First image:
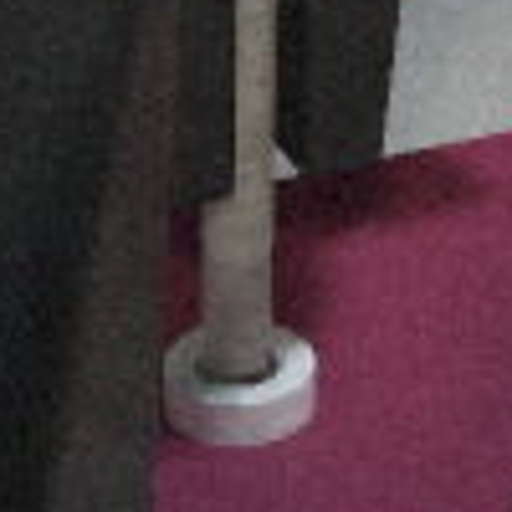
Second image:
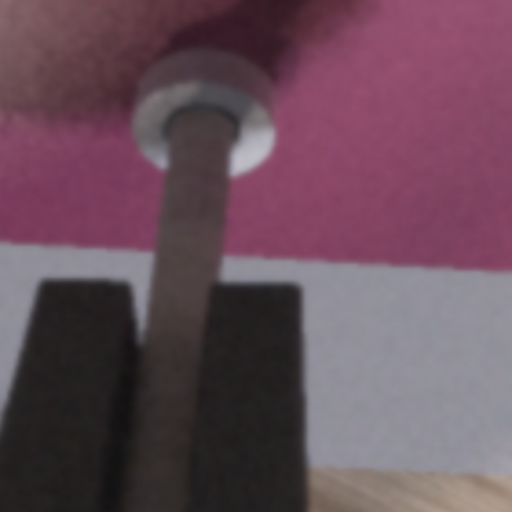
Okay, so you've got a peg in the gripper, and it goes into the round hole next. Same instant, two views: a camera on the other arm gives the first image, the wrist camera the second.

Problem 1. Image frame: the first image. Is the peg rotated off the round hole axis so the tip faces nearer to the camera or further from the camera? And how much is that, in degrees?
further, 5°
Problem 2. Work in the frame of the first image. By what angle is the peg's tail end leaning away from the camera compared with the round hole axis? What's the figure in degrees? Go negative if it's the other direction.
-5
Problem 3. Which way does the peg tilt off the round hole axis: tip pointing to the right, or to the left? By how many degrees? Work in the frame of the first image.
left, 2°
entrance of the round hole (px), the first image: [238, 362]
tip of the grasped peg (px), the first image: [235, 354]
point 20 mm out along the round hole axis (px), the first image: [233, 158]
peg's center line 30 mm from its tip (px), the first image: [240, 56]
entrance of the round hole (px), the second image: [203, 131]
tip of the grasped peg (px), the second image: [202, 130]
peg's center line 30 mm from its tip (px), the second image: [165, 452]
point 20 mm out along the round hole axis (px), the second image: [179, 320]
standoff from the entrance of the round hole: 0.4 mm
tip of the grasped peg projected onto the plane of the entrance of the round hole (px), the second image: [203, 126]
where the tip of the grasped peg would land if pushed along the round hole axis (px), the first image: [235, 358]
